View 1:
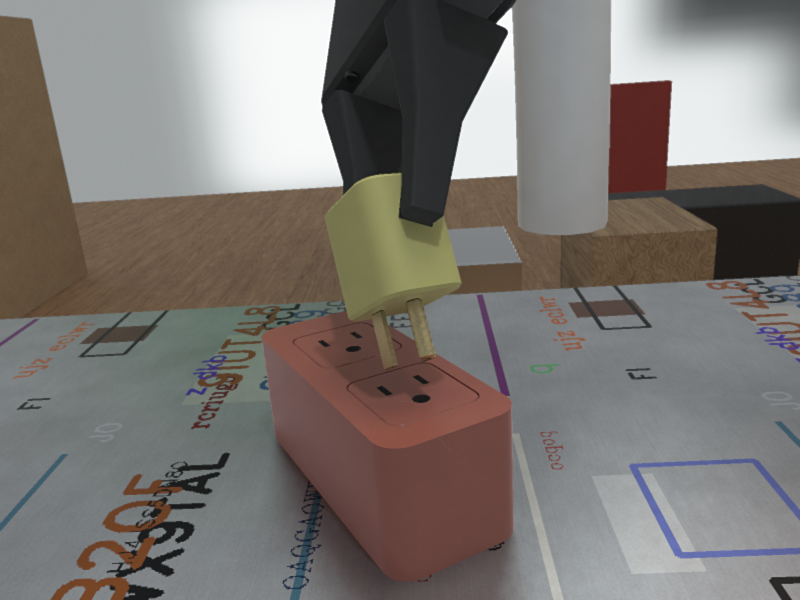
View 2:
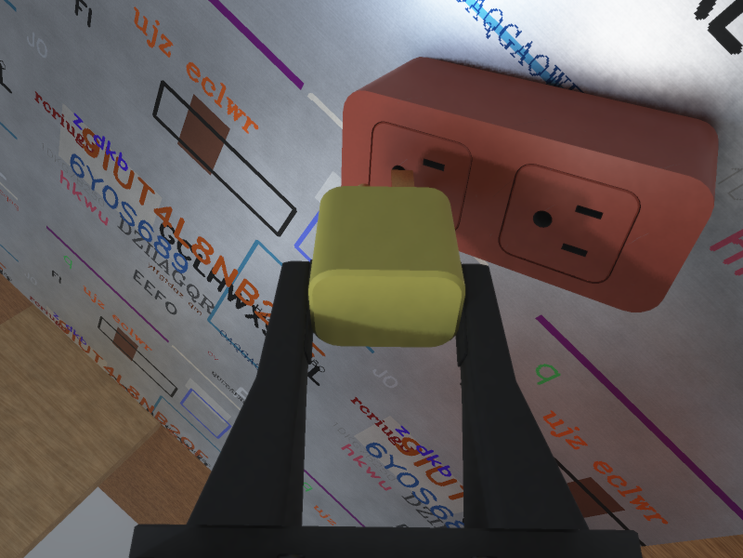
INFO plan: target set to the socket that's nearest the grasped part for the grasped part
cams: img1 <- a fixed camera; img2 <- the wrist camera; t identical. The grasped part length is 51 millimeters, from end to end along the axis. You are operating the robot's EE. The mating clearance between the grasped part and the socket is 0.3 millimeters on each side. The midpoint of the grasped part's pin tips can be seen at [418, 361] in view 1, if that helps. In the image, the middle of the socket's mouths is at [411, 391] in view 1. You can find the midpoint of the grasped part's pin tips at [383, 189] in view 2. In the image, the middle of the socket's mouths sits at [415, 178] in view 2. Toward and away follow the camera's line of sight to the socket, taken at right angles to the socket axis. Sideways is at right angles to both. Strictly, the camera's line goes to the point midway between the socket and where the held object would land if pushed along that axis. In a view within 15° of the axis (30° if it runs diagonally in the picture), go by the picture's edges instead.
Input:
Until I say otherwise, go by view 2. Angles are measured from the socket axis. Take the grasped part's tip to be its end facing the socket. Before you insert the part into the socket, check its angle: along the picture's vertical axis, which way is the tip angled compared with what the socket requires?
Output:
Up
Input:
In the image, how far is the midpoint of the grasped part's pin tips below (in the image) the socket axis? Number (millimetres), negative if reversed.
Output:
-4.1
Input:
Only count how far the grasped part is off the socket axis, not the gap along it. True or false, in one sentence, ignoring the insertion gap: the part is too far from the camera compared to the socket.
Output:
True, it is too far from the camera.
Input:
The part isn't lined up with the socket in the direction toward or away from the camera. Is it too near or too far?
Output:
Too far
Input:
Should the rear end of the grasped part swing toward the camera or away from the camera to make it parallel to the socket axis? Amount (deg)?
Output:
Away, 15°
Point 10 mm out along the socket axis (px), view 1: [409, 360]
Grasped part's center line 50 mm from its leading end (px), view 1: [377, 197]
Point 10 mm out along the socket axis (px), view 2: [401, 192]
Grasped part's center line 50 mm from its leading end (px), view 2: [385, 311]
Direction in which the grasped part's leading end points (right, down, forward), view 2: [0.01, -0.69, 0.73]
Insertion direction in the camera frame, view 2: [0.49, -0.54, 0.69]
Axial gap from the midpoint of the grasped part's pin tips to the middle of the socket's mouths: 11.6 mm
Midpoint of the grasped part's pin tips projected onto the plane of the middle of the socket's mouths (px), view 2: [401, 174]
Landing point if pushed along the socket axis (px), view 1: [420, 397]
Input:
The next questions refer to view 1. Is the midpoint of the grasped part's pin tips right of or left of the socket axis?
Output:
Right
